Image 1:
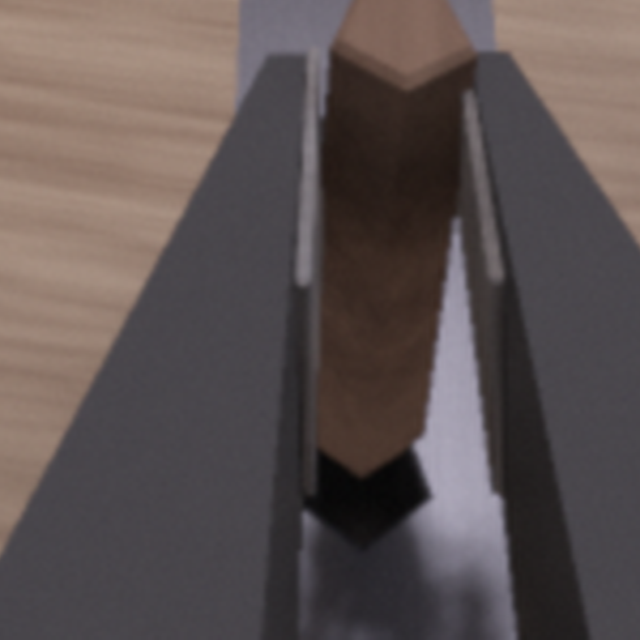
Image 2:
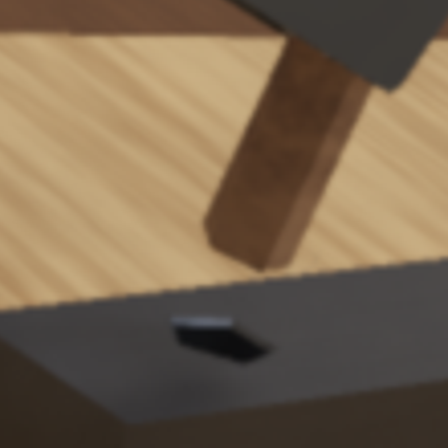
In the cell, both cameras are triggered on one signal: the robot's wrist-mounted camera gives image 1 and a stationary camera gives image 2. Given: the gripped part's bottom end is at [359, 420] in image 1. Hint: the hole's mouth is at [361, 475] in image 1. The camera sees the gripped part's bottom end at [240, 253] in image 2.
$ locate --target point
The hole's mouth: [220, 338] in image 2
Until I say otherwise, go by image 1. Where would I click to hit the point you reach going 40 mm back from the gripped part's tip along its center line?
[401, 44]
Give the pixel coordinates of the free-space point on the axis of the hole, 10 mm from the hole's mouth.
[359, 418]
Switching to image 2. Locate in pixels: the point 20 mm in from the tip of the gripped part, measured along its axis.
[319, 82]
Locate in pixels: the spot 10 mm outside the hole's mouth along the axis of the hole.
[241, 250]
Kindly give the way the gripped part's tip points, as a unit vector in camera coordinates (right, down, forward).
[-0.40, 0.90, 0.16]
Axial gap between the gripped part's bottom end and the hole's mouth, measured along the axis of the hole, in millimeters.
9.6 mm
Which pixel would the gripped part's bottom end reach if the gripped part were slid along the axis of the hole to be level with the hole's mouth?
[220, 338]
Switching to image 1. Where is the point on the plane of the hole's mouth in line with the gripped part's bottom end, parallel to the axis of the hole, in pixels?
[361, 475]
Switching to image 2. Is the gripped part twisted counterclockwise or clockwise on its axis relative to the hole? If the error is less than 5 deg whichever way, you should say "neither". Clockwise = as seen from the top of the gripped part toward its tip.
neither
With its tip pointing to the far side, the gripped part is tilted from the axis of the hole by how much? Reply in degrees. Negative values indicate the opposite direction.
-5
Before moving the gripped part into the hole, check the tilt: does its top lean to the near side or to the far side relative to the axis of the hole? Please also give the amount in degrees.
Far side, 5 deg
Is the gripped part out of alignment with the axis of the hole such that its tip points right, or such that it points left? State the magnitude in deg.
Left, 11 deg
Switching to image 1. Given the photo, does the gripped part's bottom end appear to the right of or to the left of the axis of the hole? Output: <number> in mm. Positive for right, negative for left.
0.0
